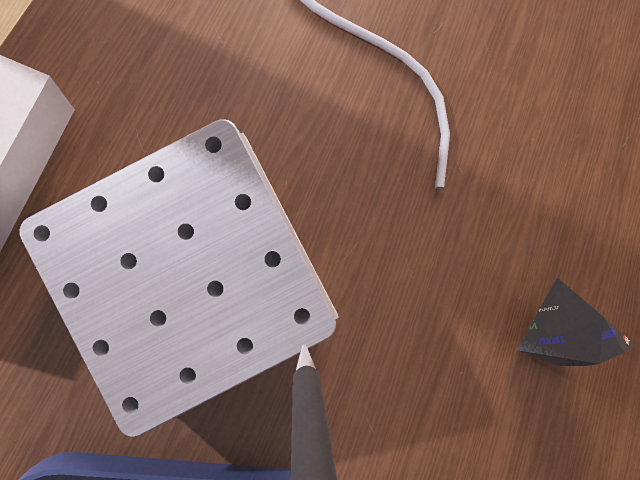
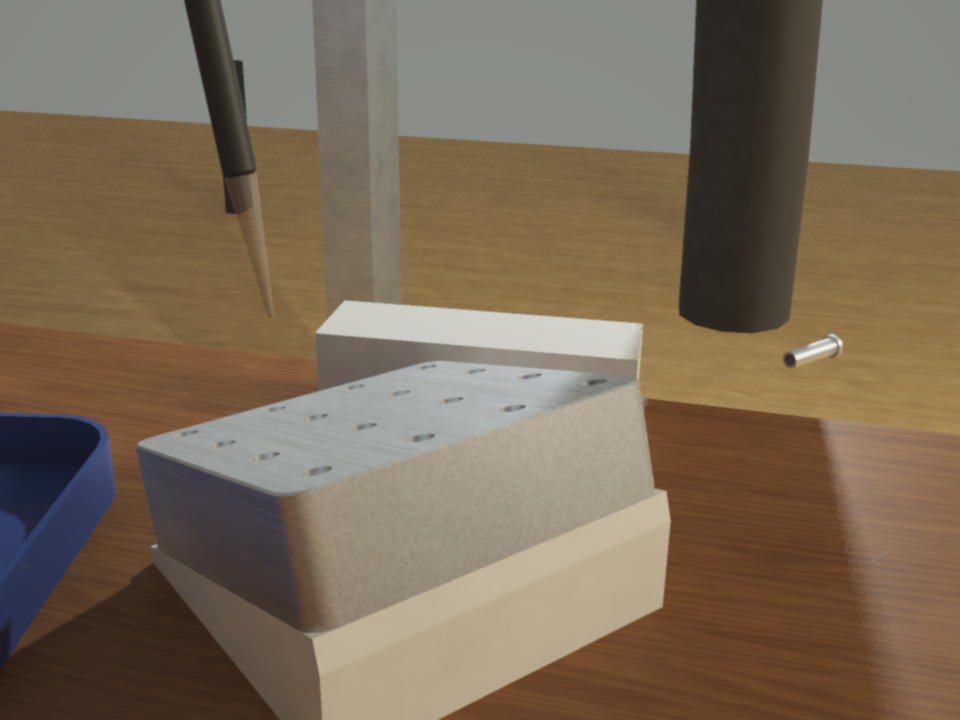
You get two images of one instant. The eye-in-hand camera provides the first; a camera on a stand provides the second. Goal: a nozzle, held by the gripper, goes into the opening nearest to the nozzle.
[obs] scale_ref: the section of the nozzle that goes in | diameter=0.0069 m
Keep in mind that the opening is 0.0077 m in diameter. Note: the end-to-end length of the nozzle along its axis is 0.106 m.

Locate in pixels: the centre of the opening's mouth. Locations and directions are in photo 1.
(302, 316)
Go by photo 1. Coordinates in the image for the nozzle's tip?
(304, 346)
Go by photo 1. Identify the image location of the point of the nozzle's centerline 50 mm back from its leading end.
(308, 404)
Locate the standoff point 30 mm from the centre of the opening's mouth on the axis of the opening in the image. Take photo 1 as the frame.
(298, 331)
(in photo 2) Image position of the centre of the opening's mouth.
(316, 471)
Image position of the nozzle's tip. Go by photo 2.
(271, 315)
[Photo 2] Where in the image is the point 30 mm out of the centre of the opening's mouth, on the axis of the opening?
(293, 348)
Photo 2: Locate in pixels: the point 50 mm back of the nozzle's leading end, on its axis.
(223, 96)
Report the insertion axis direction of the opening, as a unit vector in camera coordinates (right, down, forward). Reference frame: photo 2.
[0.16, 0.97, 0.15]
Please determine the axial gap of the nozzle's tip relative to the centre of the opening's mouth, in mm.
38.9 mm
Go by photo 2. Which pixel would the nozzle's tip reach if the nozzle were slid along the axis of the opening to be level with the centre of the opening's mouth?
(302, 476)
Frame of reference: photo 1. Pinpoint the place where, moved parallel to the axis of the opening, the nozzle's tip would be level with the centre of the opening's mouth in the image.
(307, 323)
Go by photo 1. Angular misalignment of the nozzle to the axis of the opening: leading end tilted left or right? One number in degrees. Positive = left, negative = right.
3
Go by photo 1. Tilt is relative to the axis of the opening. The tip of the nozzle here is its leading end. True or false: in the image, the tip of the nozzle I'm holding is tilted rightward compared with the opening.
False
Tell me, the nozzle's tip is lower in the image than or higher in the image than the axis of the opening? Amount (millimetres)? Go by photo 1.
Lower, 3.4 mm
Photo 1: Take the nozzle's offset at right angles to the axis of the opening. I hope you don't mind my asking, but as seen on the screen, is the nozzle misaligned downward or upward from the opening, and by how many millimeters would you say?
Downward, 3.4 mm
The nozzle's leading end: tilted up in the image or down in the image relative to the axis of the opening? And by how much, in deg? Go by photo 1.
Up, 1 deg
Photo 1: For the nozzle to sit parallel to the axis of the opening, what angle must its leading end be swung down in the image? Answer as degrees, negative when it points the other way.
1
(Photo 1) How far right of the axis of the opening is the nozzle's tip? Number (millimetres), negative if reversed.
2.5
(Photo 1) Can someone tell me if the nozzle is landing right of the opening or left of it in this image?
It's landing right of it.
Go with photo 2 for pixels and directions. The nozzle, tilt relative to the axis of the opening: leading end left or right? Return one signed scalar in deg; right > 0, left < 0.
1
